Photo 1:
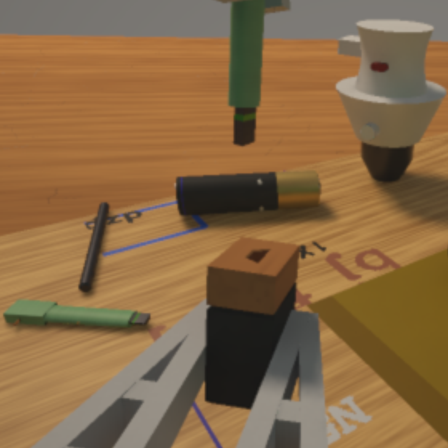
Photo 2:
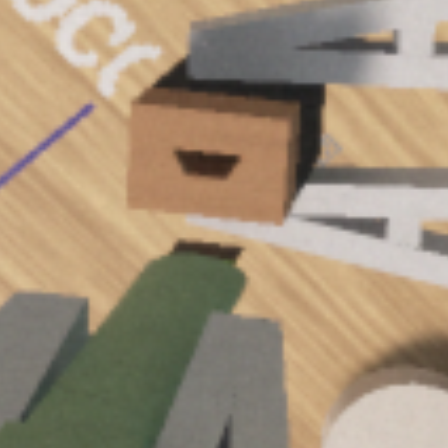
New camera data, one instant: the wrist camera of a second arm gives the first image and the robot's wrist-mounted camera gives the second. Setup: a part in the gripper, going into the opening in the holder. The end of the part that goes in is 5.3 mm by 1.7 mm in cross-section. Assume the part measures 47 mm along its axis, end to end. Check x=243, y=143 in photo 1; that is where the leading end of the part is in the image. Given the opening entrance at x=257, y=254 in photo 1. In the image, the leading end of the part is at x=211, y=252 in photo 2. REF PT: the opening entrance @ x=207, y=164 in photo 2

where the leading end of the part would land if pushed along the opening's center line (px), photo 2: x=256, y=184
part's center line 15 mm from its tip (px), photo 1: x=247, y=29
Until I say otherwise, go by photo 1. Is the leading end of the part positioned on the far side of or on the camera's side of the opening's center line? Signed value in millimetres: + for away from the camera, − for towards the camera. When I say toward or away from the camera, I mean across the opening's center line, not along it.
-4.0
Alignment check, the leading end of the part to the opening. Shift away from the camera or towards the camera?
away
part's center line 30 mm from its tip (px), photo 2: x=94, y=430
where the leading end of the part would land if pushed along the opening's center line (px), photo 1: x=238, y=263
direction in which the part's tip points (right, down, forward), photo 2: [0.06, -0.26, 0.96]
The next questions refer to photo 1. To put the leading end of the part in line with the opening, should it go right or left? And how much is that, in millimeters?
right, 2.7 mm
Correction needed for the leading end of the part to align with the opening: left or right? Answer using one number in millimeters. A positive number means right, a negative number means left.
2.7
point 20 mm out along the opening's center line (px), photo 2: x=147, y=238
